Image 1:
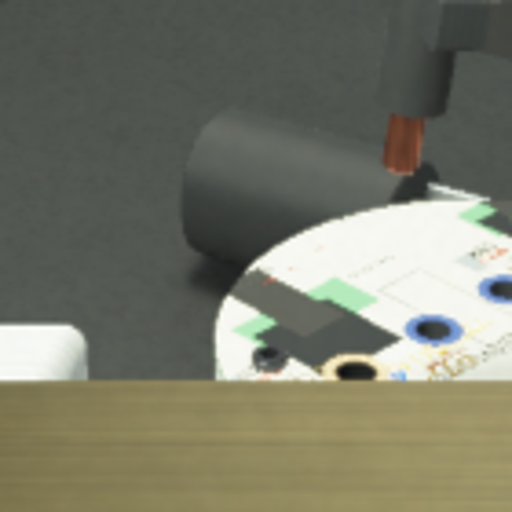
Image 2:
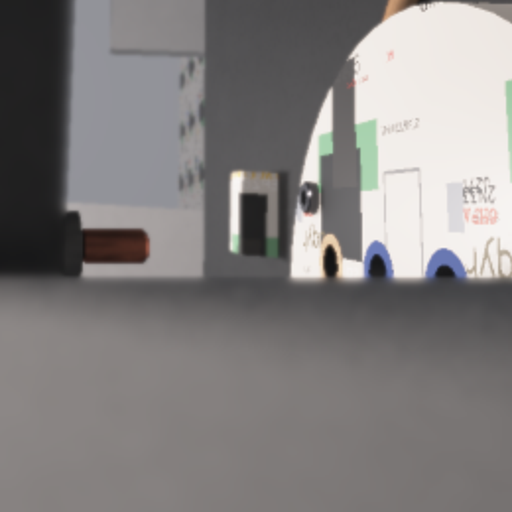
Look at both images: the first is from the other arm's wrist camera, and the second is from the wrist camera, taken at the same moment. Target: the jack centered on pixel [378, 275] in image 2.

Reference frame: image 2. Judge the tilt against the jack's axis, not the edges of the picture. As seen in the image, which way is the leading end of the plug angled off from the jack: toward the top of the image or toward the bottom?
top
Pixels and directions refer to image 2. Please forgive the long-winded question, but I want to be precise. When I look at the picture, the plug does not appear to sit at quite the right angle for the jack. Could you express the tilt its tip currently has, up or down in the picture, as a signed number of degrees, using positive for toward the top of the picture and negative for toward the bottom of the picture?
+4°
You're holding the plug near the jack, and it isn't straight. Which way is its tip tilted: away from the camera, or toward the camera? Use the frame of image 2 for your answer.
away
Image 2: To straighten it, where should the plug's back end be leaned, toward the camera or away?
It should be leaned away from the camera.
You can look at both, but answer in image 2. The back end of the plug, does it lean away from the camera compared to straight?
No
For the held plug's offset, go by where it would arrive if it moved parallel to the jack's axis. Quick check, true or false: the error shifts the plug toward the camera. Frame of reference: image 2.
False
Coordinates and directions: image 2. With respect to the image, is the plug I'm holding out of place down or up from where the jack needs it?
up
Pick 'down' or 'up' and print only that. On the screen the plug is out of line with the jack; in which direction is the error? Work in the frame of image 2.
up
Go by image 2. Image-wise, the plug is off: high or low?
High
